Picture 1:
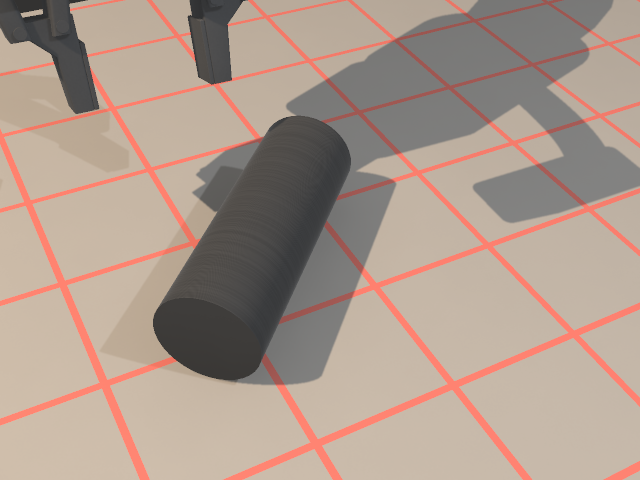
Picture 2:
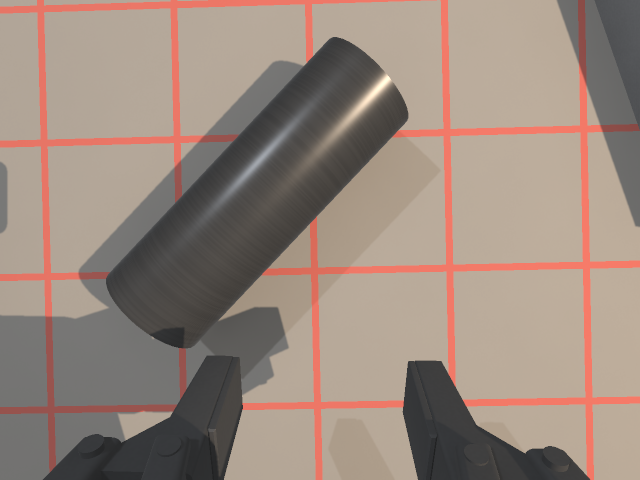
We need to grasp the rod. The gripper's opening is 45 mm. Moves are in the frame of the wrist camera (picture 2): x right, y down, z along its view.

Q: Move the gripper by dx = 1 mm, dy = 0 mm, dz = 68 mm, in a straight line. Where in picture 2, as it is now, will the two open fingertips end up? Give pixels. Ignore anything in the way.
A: (272, 328) and (375, 331)

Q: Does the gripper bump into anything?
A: Yes

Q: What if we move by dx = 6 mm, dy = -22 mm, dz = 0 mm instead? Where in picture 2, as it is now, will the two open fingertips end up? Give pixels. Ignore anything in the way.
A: (264, 301) and (427, 305)

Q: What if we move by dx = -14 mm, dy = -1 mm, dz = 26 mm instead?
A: (215, 352) and (348, 355)

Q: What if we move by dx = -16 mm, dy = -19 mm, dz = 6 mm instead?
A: (192, 310) and (346, 314)

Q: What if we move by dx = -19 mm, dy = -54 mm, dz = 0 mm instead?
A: (173, 185) and (336, 188)

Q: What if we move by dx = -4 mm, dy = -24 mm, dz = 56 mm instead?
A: (257, 277) and (367, 279)

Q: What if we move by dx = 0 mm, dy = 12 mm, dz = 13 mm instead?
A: (249, 405) and (396, 409)

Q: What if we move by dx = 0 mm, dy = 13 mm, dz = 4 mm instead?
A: (244, 424) and (401, 428)
